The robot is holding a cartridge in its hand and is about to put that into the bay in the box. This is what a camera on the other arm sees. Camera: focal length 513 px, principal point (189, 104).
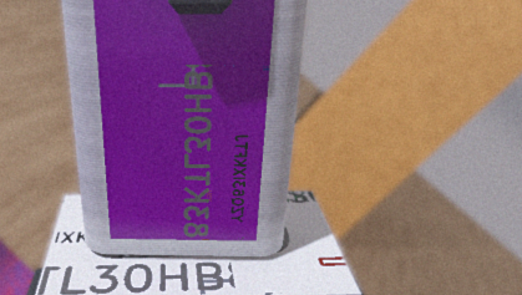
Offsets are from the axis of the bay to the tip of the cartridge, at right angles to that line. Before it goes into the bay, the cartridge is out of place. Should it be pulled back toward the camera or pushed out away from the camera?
Pushed out

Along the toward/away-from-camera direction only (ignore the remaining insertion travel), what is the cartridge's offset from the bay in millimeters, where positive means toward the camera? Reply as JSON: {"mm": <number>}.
{"mm": 2.1}

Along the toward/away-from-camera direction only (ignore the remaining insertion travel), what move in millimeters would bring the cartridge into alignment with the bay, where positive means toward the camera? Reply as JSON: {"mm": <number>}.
{"mm": -2.1}

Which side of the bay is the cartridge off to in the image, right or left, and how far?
Left, 1.1 mm

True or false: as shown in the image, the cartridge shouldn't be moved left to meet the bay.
True

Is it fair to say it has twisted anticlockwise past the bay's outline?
No

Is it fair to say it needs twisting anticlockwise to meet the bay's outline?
Yes
